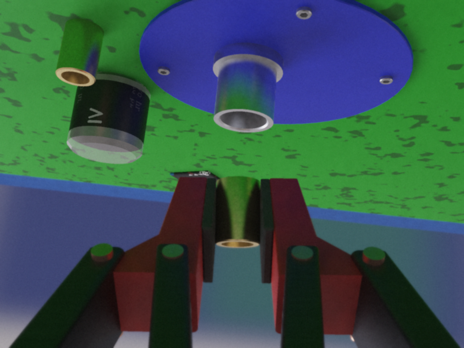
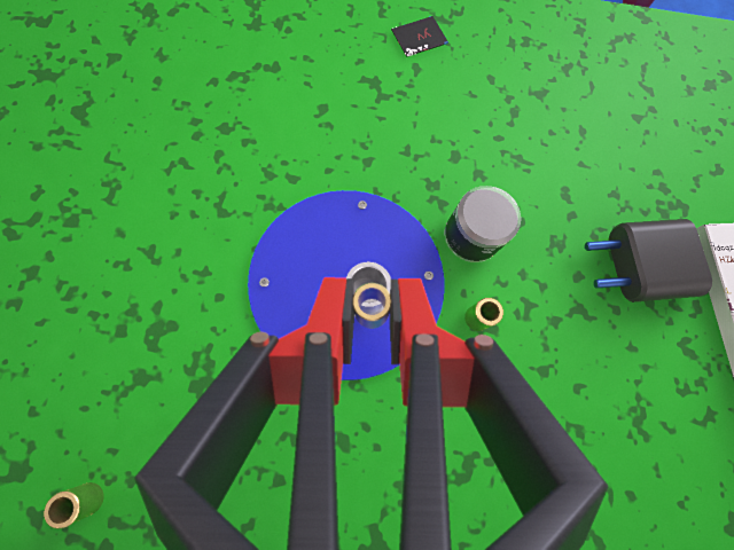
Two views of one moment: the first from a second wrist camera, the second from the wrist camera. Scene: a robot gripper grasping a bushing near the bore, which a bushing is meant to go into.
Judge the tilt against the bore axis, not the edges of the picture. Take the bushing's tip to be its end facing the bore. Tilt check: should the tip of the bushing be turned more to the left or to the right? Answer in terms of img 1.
right
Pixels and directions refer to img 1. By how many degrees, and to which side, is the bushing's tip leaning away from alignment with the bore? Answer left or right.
4 degrees, left
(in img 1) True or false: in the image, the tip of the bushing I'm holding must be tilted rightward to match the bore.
True
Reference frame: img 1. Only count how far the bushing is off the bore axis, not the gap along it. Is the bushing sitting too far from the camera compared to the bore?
No
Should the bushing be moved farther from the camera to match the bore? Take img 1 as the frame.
Yes
